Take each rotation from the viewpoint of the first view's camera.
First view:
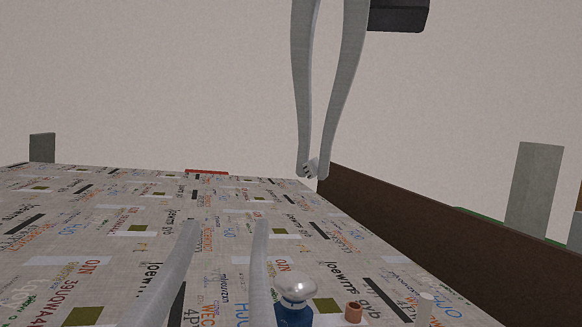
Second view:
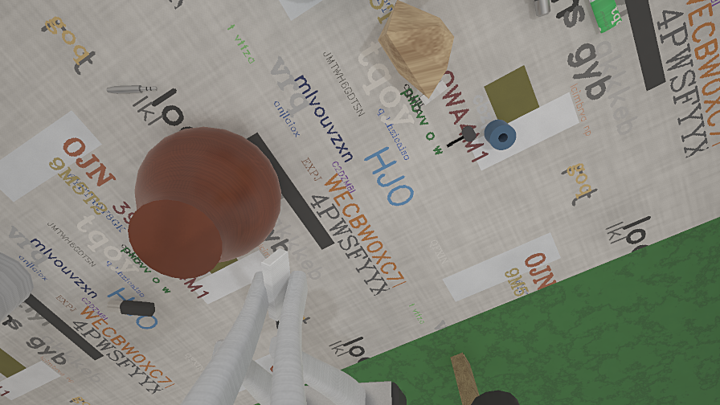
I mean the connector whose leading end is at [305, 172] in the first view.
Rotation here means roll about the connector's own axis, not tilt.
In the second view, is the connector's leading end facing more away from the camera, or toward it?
away
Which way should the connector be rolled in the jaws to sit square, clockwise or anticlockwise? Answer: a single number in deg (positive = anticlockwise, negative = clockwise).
-30
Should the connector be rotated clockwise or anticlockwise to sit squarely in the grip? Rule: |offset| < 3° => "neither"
clockwise
